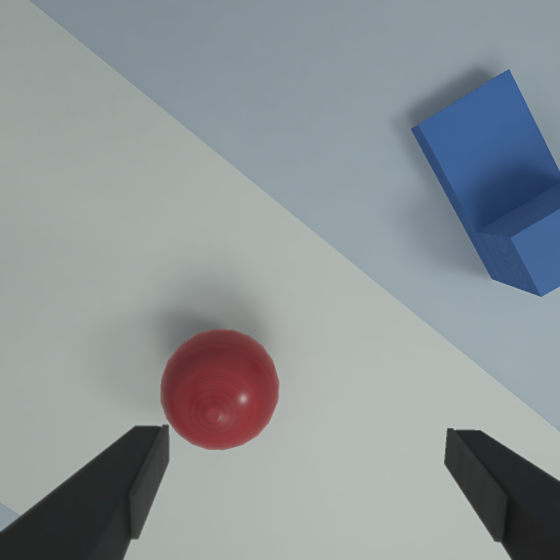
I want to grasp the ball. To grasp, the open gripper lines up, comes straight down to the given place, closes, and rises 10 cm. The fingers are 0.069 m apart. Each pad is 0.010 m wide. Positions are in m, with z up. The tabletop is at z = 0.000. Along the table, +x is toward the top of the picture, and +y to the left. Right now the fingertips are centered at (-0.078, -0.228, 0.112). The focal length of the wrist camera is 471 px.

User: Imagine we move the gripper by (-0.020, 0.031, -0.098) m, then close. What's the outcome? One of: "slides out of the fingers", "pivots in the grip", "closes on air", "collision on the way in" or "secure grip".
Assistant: secure grip
